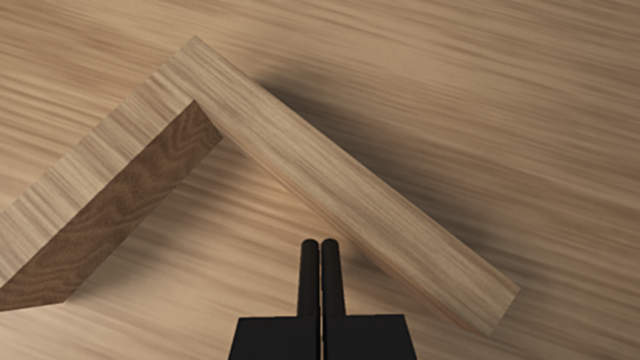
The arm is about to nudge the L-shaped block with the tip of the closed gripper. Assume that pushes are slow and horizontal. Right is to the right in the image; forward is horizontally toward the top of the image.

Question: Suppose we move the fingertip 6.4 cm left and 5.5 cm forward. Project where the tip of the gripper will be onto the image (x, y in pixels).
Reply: [121, 82]

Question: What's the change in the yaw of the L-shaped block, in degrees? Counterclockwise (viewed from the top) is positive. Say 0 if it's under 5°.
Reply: 0
